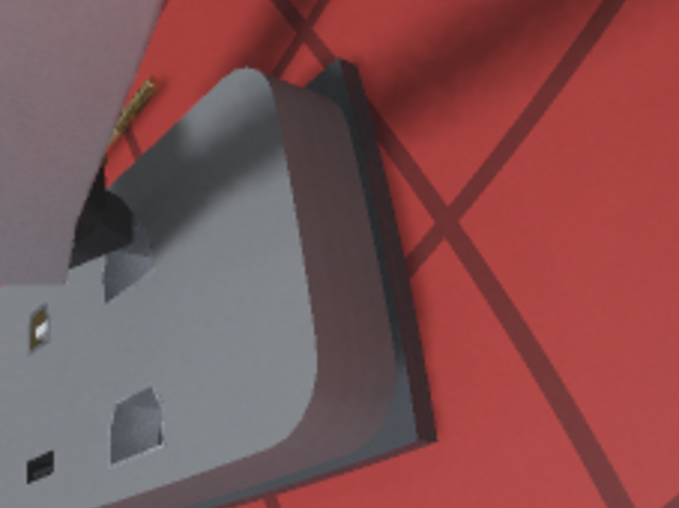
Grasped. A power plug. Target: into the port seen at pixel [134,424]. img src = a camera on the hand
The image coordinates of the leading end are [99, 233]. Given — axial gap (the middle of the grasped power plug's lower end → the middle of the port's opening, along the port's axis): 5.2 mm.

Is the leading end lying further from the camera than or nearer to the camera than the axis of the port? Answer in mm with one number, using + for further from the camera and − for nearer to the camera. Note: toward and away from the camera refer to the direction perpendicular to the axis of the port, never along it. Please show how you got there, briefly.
Leading end at [99, 233], port at [134, 424]
Gap along the axis ≈ 5.2 mm
Pushed straight in, it lands at [122, 238]
Its miss has a component of 44.0 px further from the camera
Scale that way ≈ 2.72 px/mm
Offset = 44.0 / 2.72 = 16.2 mm
Answer: 16.2
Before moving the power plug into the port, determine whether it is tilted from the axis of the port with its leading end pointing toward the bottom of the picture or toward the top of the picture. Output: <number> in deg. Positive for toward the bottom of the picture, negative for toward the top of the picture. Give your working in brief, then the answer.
Leading end at [99, 233]
10 mm back along its center line: [64, 213]
If it were straight, that would be at [52, 222]
The difference has a component of 9.9 px toward the top of the picture
At about 5.38 px/mm, that's 9.9 / 5.38 = 1.8 mm
Its tail end leans asin(1.8 / 10) = 10° that way, so its leading end points toward the bottom of the picture
Answer: 10
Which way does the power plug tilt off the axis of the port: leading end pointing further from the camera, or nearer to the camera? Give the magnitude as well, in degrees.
further, 18°
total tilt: 20°
